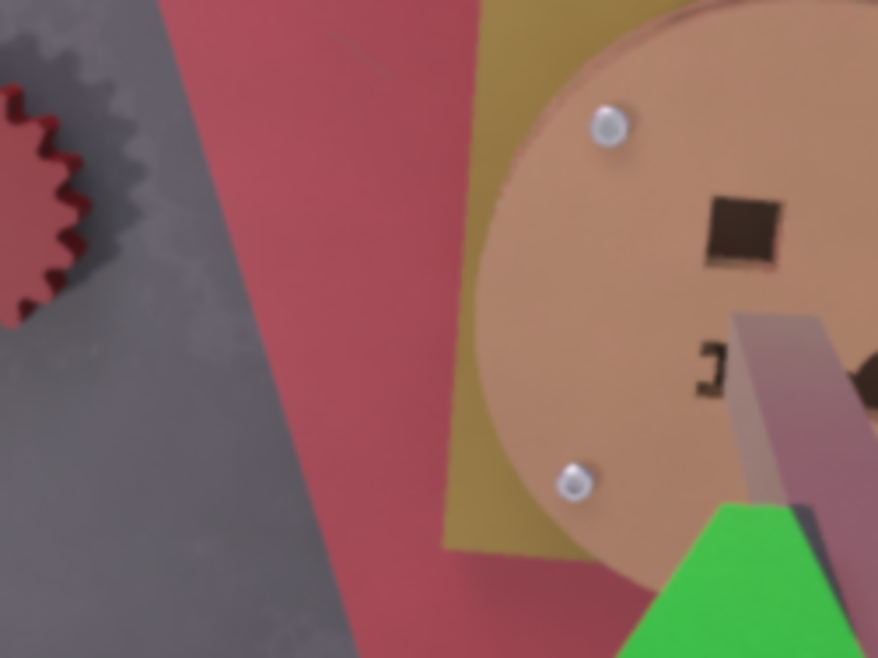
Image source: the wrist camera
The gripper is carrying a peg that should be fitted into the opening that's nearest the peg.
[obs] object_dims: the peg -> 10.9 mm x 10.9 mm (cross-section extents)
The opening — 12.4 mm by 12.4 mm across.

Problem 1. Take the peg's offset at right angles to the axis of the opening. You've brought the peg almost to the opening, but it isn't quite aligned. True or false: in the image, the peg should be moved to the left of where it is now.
False

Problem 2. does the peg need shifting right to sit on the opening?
yes

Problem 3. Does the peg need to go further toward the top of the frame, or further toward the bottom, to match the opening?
Further toward the bottom

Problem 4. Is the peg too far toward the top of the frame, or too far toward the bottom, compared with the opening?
Too far toward the top
